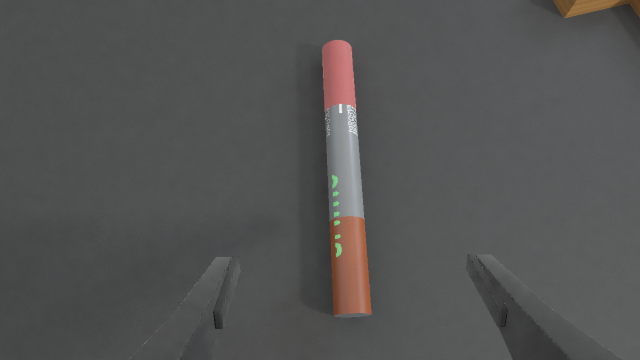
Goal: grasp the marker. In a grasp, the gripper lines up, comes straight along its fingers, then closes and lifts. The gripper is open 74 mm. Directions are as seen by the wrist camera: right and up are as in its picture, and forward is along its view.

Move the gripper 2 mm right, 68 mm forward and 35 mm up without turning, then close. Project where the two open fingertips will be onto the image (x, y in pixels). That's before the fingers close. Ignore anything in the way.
(268, 163) and (422, 161)

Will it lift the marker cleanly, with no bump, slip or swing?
Yes.
